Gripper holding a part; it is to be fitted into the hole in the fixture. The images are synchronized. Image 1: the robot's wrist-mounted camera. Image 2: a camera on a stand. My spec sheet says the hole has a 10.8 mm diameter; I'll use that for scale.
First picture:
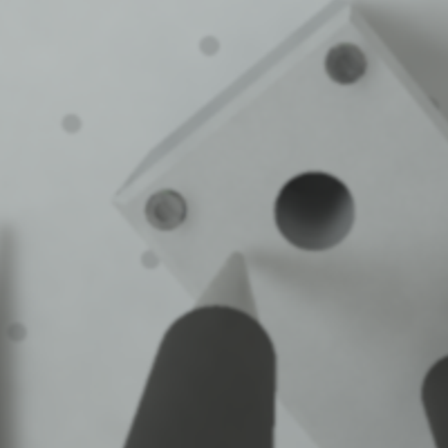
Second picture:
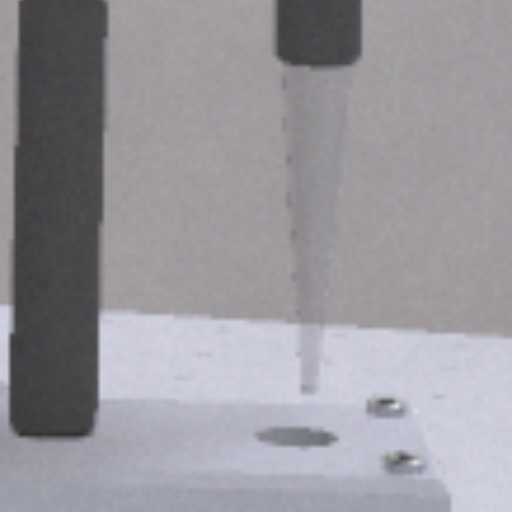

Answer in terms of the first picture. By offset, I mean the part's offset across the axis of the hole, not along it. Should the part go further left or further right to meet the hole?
right
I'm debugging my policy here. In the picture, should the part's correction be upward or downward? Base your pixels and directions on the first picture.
Upward
